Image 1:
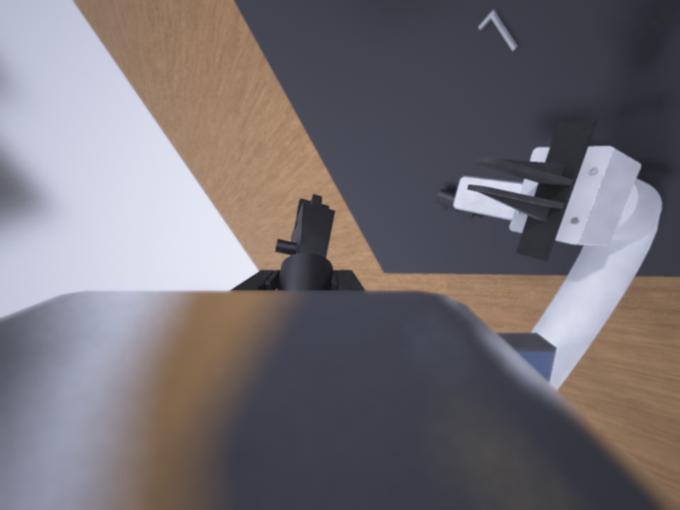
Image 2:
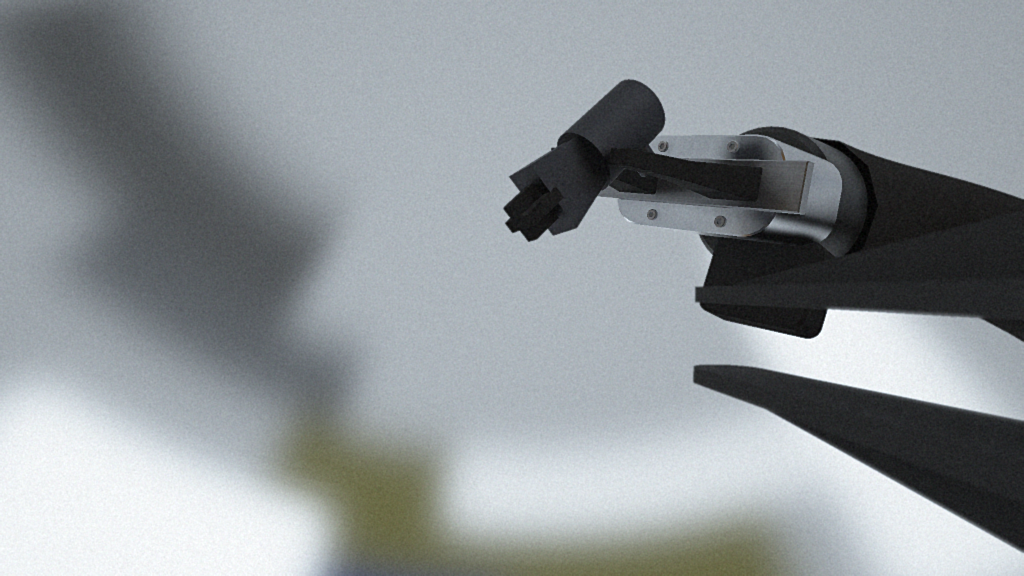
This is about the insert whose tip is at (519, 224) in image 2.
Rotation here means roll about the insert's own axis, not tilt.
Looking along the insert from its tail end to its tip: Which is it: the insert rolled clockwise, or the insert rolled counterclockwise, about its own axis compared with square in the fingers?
clockwise
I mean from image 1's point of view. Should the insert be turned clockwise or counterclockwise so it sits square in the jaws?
counterclockwise
